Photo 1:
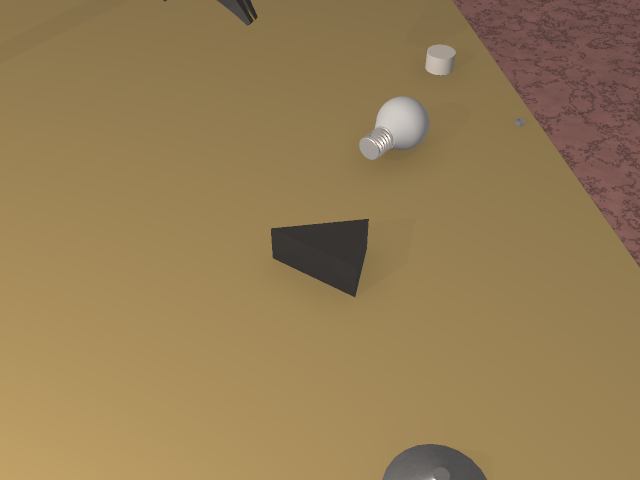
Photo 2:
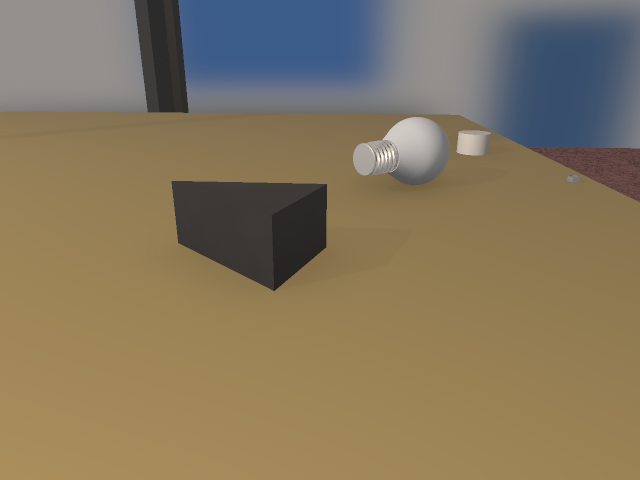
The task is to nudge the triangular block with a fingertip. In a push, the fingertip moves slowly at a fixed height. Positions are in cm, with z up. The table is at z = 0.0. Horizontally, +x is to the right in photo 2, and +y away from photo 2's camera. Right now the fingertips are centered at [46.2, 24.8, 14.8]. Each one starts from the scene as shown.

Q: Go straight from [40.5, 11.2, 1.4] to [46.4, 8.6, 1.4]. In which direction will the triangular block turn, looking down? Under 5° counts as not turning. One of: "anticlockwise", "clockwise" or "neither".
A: neither

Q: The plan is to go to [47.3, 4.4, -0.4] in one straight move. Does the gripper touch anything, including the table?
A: Yes

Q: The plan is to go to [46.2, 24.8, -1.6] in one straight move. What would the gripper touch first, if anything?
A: The table

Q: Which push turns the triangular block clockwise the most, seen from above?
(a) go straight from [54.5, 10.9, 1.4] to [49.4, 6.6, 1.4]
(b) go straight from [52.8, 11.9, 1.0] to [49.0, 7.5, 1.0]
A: (a)

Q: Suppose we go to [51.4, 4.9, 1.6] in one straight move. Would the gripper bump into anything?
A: Yes

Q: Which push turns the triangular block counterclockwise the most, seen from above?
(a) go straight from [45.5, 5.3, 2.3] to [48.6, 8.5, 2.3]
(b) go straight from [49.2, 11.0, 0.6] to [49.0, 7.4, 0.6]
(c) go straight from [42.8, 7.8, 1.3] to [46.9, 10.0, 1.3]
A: (b)
